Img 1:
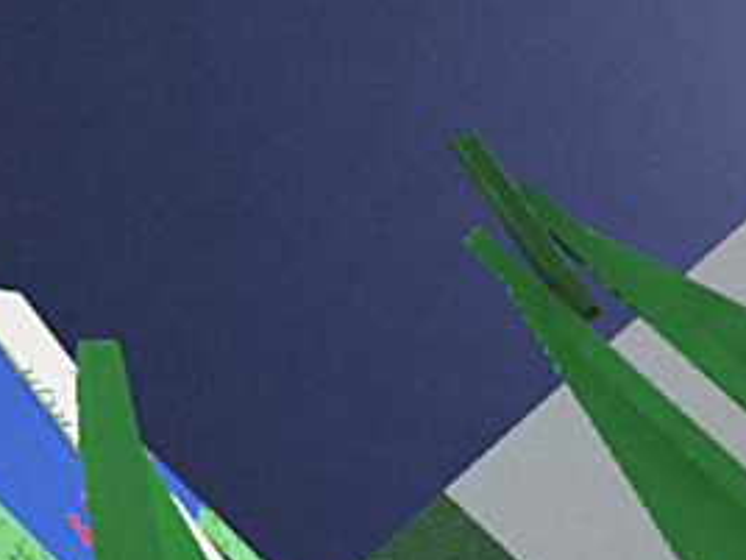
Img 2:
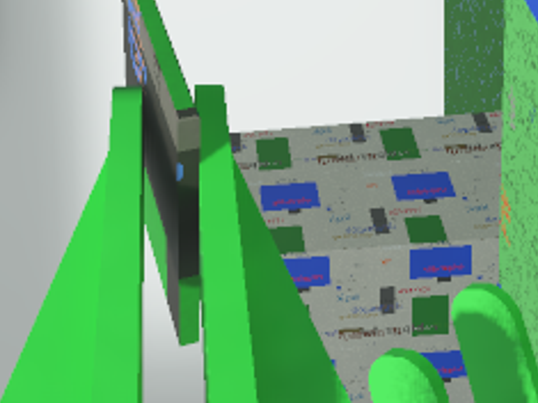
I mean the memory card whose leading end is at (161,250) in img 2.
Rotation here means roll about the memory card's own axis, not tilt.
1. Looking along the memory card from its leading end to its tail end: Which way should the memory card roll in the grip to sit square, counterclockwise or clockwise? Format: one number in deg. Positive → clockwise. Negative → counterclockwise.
-13.5

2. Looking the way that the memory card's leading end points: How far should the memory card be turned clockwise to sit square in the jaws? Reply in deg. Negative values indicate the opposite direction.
13.5

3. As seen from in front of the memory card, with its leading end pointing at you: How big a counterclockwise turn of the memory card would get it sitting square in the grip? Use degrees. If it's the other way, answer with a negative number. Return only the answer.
13.5
